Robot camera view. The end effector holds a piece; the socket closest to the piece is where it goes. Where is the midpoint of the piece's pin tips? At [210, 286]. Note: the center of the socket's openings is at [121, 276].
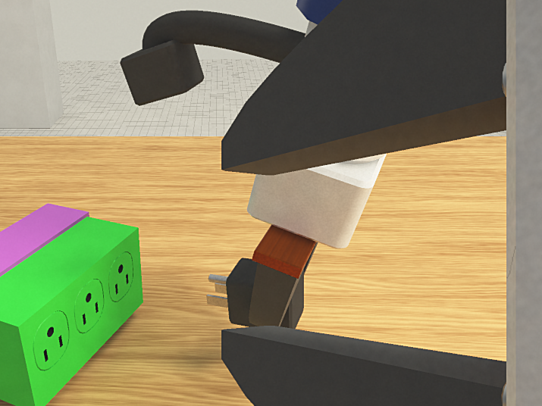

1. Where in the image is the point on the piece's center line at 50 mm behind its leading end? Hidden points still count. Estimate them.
[293, 300]
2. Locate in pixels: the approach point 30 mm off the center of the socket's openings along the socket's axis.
[163, 287]
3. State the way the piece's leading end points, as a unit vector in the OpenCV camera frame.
[-0.89, -0.13, 0.44]
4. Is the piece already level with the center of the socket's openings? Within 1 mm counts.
no
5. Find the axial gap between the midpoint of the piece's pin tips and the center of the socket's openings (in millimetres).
57.2 mm
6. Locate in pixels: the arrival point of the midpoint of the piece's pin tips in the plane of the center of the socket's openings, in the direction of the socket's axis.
[127, 265]
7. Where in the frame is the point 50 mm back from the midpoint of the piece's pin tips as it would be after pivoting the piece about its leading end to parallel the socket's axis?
[293, 306]
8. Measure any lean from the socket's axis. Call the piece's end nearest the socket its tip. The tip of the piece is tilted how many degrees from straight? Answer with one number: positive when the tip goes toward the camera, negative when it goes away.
-3°
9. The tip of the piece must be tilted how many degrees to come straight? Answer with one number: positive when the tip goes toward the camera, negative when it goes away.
+3°
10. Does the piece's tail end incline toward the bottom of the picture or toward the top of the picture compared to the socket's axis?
up
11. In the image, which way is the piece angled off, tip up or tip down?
Tip down
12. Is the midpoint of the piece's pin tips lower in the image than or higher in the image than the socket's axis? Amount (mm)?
higher, 8.0 mm
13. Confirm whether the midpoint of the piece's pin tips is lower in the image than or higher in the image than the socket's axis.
higher
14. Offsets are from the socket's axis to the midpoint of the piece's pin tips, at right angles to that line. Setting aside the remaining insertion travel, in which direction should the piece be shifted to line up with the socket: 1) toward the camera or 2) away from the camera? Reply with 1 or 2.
1
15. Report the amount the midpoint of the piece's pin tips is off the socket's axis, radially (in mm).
9.0 mm
